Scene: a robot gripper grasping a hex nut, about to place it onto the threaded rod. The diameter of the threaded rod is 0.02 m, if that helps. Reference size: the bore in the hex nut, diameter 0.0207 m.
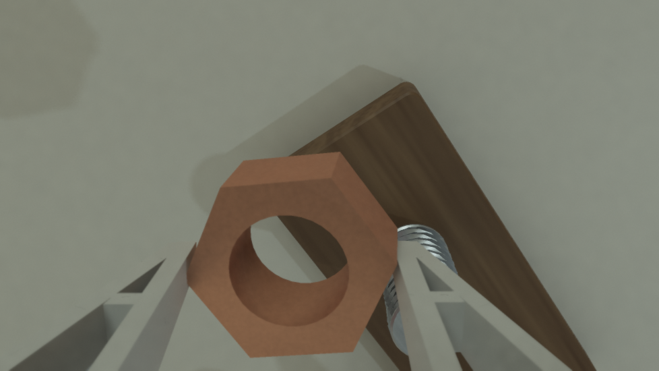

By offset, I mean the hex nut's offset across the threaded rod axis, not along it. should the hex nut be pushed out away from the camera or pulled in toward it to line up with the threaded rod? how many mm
pushed out away from the camera, 34.0 mm
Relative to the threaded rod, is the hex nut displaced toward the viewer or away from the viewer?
Toward the viewer
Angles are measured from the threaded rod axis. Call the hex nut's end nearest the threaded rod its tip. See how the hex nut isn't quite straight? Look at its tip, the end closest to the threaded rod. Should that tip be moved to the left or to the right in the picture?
Left
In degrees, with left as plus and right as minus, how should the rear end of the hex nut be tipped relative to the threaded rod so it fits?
-6°
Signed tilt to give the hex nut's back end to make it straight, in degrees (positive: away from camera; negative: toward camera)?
+6°
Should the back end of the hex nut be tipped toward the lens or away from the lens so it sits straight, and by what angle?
Away from the lens, 6°
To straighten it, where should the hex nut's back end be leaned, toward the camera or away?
It should be leaned away from the camera.
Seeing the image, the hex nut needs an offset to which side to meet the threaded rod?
The right
